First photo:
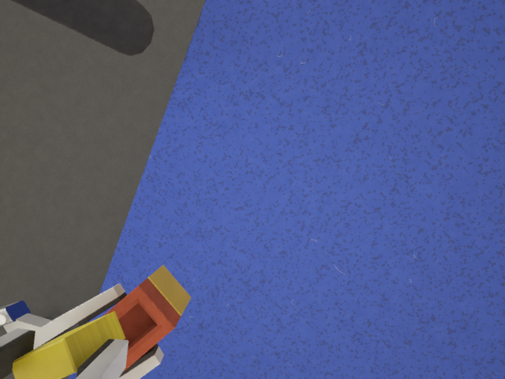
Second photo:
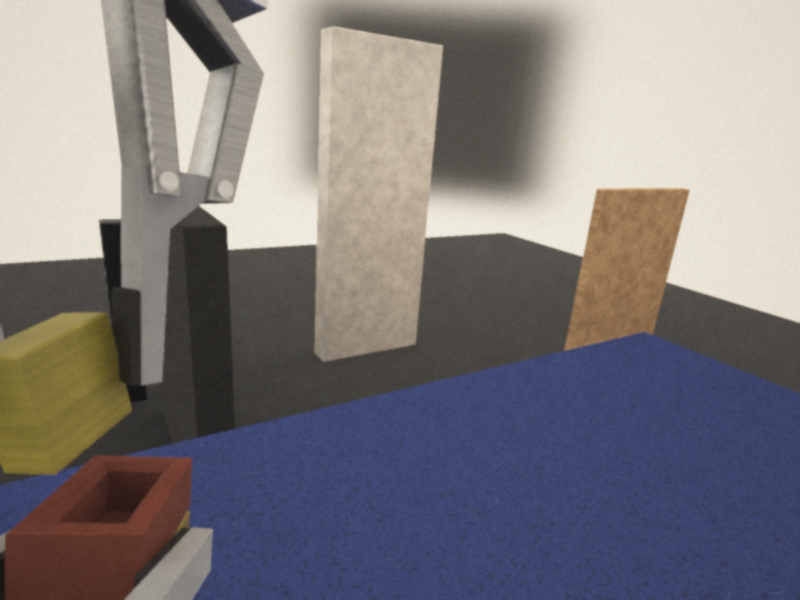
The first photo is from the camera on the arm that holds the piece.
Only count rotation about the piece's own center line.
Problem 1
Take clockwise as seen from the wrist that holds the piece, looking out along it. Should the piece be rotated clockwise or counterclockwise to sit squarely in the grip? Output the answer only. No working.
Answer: Clockwise
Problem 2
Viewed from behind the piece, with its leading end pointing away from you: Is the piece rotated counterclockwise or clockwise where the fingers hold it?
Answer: Counterclockwise
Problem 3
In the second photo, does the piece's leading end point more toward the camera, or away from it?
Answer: Away
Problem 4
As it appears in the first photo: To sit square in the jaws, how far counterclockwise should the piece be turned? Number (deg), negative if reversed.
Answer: -32
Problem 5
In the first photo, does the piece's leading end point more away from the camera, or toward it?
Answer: Away
